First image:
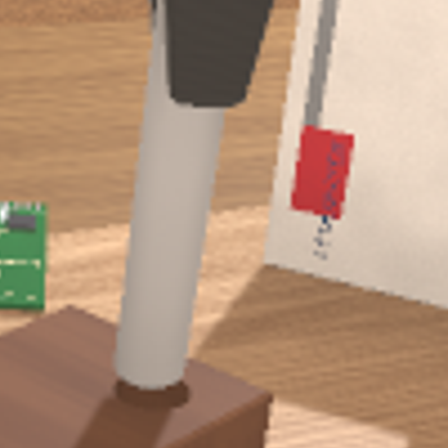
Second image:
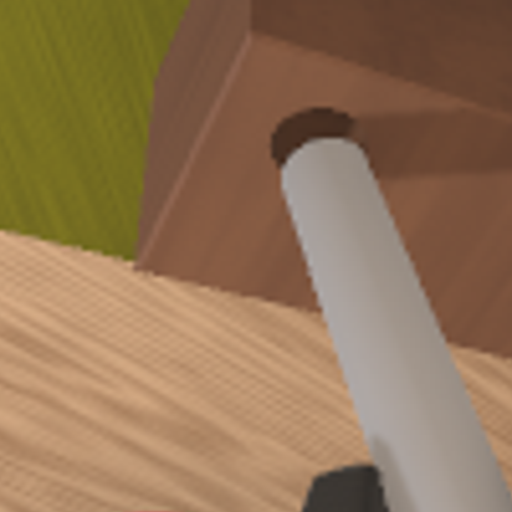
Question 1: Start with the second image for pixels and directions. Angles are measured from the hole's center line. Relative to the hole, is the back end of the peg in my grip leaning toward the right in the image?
Yes
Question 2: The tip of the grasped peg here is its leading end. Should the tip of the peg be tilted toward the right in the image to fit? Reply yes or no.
yes
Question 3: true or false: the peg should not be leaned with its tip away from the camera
true
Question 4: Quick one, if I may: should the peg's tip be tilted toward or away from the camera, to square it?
Toward
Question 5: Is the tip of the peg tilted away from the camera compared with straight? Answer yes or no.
yes
